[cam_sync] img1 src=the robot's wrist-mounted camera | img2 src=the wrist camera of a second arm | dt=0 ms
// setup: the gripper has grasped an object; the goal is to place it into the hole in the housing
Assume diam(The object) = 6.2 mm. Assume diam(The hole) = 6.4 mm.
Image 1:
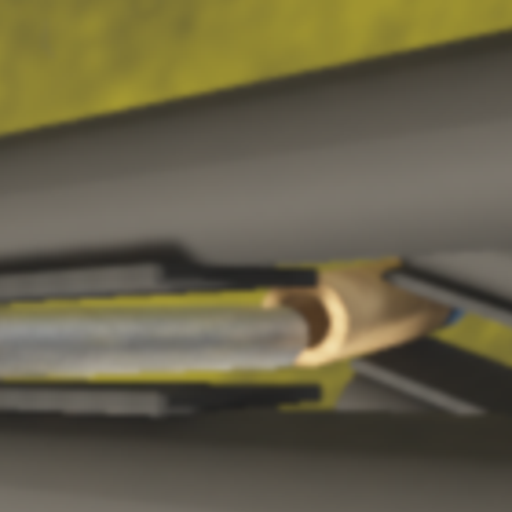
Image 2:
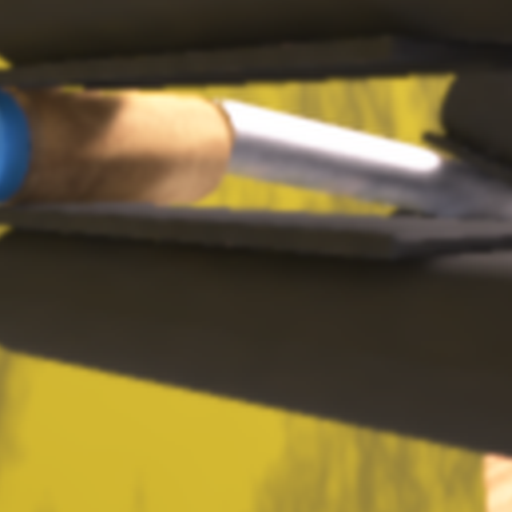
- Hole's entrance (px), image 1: [302, 321]
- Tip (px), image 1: [279, 336]
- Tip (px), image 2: [205, 134]
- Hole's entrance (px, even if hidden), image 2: [186, 150]
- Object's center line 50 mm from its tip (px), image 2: [483, 195]
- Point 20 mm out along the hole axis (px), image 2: [329, 152]
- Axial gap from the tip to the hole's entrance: 2.8 mm
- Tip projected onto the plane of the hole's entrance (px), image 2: [183, 133]
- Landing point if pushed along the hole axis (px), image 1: [295, 332]

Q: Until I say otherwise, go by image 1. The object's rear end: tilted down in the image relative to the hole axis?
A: No

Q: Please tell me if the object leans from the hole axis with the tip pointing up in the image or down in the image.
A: Down

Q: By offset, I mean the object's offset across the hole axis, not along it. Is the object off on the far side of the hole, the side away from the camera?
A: Yes

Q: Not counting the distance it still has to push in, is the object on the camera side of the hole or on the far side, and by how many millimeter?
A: On the far side, 1.1 mm.

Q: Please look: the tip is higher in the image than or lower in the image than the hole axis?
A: Lower

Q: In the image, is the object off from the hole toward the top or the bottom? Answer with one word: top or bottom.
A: bottom
